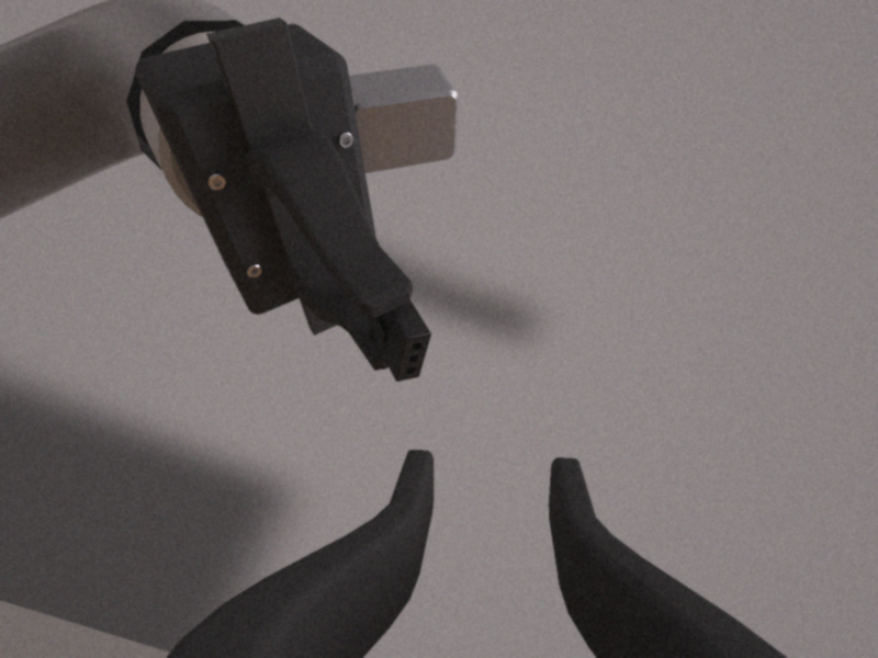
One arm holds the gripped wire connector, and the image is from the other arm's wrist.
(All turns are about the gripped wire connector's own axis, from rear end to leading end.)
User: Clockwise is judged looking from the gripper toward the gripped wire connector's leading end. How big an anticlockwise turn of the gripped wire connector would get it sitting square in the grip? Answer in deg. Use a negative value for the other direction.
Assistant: -16
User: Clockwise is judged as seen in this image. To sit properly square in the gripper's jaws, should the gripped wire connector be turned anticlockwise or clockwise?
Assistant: Anticlockwise
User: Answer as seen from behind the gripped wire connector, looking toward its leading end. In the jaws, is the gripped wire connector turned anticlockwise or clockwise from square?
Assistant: Anticlockwise
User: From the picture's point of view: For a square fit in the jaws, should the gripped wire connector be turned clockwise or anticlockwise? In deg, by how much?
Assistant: Anticlockwise, 16°
